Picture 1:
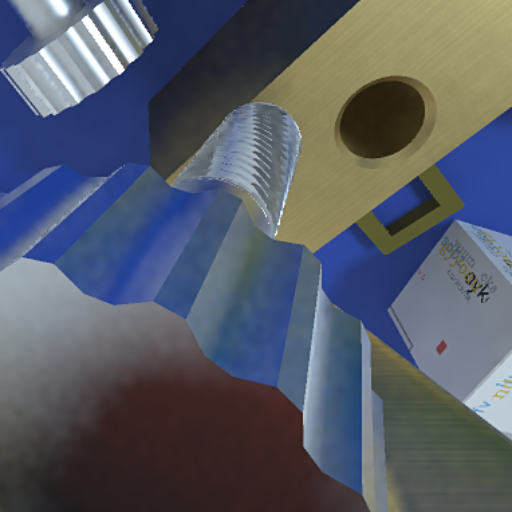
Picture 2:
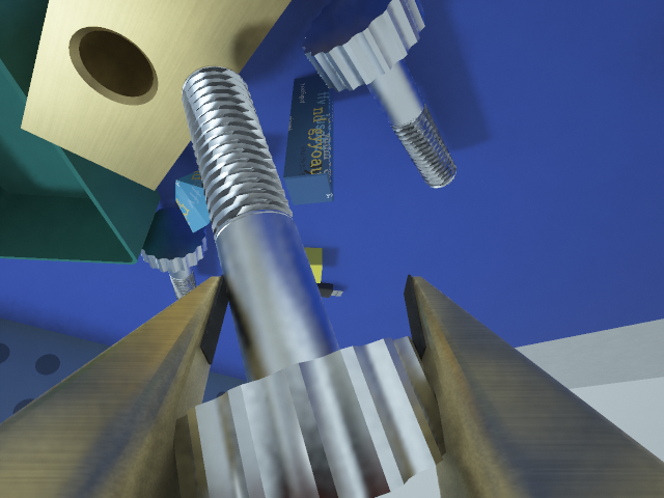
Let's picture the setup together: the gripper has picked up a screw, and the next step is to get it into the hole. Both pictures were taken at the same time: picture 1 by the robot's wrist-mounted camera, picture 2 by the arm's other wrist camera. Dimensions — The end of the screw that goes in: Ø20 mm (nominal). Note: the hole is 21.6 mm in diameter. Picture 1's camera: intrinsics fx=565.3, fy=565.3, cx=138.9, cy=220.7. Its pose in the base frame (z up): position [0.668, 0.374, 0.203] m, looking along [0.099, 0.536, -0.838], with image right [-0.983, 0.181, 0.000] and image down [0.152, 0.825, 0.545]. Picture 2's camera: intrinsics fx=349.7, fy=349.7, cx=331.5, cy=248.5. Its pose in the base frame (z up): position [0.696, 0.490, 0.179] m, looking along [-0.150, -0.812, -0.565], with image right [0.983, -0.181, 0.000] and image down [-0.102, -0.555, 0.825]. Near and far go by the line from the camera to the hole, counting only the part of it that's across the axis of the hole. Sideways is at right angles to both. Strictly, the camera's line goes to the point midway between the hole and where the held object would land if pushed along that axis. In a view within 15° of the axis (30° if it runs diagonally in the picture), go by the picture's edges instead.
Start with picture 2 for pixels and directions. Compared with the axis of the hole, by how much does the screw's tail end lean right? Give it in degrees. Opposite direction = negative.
19.5
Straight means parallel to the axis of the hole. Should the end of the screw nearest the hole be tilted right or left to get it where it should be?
right
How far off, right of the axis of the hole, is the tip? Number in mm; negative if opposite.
26.5
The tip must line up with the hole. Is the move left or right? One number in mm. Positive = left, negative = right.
26.5
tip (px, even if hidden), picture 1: [259, 141]
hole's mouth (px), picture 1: [384, 124]
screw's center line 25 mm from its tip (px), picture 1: [240, 177]
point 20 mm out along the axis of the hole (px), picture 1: [416, 159]
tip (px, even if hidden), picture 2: [215, 93]
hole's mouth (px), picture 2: [115, 69]
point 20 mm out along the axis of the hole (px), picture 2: [91, 106]
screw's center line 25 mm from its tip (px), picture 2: [232, 153]
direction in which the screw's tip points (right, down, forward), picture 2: [-0.33, -0.84, 0.42]
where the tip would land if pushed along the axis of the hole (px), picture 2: [222, 72]
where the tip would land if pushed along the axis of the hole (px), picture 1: [251, 121]
